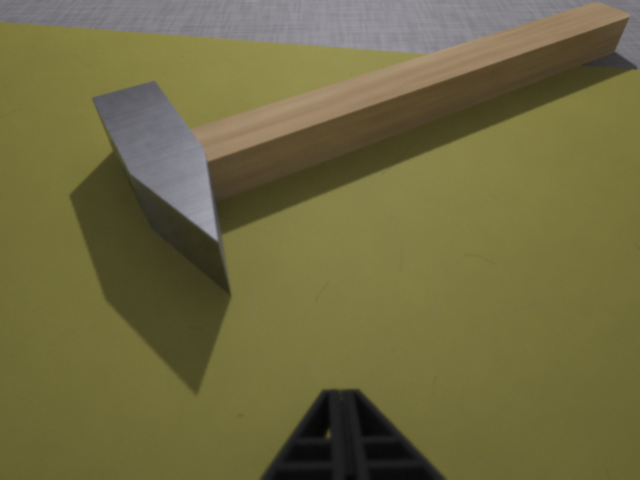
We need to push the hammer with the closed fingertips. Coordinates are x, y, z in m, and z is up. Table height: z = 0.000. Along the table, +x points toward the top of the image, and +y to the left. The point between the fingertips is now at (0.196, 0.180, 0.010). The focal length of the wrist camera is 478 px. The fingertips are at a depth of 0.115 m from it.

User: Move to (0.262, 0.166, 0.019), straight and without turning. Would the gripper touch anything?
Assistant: No.

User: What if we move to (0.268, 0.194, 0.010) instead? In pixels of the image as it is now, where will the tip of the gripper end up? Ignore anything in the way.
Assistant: (295, 205)
